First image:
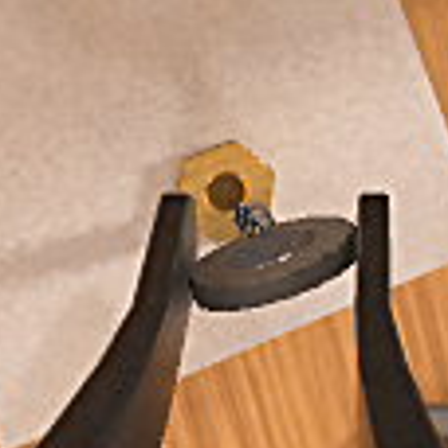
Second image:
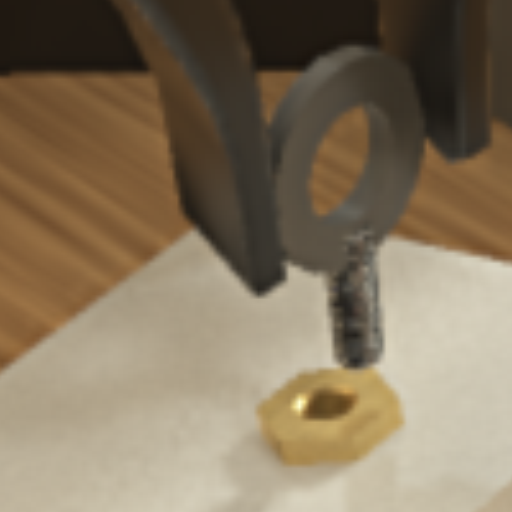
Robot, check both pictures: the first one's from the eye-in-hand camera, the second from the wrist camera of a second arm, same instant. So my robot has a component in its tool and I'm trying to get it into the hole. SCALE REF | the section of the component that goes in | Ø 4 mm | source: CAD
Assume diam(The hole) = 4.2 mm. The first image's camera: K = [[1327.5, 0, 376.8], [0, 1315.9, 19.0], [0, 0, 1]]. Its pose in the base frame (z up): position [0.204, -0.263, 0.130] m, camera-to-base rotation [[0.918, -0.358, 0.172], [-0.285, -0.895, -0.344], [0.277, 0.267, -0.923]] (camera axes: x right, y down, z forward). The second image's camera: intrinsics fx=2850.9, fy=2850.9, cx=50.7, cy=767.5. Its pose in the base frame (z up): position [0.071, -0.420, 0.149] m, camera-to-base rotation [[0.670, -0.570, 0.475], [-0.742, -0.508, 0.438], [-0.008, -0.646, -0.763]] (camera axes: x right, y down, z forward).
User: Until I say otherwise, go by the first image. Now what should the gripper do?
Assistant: Swing the component's rear end 2° left and 5° up in the image, pivoting on its tip. Move the component 2.4 mm left and 2.2 mm up in the image. Then guide it straight in.
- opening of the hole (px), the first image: (226,193)
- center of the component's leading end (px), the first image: (251,218)
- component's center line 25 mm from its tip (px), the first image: (287,284)
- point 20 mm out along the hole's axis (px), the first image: (241,219)
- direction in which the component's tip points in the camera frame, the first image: [-0.22, -0.09, 0.97]
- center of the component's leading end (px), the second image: (359,357)
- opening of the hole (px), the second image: (327,403)
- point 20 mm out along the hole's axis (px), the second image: (281,173)
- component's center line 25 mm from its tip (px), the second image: (330,64)
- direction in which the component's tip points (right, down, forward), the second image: [0.15, 0.73, 0.66]
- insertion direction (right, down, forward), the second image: [0.22, 0.77, 0.60]
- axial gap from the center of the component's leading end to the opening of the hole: 4.1 mm
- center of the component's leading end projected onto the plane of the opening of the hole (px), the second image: (367,402)
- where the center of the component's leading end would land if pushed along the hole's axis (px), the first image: (248,213)

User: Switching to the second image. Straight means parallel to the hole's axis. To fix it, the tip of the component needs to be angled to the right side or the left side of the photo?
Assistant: It needs to be angled to the right side.

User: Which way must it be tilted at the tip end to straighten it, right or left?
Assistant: right

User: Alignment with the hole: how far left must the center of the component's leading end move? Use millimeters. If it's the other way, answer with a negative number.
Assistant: 3.1

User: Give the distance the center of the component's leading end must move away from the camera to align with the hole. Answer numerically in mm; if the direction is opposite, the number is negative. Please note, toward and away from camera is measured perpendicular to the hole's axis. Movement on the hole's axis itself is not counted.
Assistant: 1.1
